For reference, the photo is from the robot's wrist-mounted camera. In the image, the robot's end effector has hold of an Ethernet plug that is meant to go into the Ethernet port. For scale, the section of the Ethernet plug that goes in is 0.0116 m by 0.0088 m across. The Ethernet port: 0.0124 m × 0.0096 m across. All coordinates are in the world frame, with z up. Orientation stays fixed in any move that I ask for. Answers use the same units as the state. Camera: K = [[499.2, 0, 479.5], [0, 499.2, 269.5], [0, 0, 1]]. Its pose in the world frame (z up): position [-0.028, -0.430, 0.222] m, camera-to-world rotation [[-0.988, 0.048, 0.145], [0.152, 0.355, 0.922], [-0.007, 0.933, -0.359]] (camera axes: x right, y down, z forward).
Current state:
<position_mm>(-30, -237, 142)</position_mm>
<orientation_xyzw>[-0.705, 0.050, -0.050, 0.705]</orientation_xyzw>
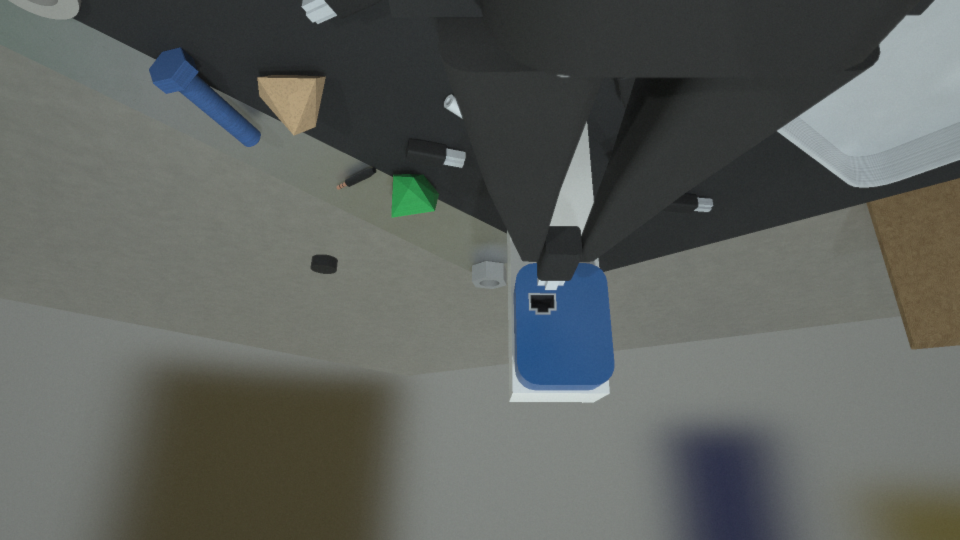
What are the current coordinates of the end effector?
(-30, -237, 142)
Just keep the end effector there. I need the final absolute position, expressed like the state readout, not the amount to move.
(-30, -237, 142)
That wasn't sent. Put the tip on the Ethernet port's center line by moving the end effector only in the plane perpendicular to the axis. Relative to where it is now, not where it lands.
(0, 0, 0)
